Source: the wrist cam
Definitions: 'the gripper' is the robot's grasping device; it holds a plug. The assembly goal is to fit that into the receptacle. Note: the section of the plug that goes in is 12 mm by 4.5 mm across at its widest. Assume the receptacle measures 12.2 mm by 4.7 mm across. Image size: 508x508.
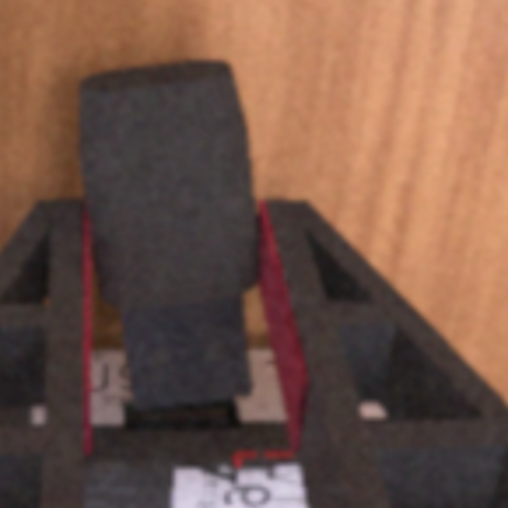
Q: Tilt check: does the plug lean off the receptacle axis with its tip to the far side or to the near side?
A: Near side
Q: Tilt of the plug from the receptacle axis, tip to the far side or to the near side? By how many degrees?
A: Near side, 11°
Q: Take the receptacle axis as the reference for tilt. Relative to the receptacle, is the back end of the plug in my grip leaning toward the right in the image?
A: No
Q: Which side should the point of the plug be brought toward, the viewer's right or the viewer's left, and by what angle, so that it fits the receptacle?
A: The viewer's left, 9°
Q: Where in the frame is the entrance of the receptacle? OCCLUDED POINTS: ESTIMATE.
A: [181, 414]
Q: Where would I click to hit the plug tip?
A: [191, 394]
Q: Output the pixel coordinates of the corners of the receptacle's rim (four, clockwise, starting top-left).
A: [121, 401], [237, 399], [243, 428], [123, 431]
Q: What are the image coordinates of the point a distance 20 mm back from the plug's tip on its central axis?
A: [171, 209]
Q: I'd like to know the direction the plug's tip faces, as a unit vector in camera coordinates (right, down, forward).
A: [0.13, 0.93, 0.34]
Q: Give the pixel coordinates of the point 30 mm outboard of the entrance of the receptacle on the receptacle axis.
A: [197, 157]
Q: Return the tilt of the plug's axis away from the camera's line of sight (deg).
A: 62°
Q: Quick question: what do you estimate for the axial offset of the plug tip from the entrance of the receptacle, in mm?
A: 2.8 mm
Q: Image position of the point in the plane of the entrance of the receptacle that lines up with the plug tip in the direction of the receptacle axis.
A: [190, 414]
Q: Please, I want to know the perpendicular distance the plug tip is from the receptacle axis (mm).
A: 0.9 mm
